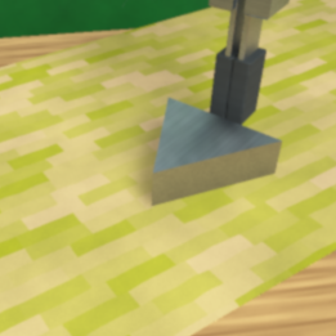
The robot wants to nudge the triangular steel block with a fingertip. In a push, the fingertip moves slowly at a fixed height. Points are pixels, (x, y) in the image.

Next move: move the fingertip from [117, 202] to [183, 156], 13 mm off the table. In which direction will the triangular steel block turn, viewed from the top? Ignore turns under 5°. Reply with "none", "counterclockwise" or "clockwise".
counterclockwise
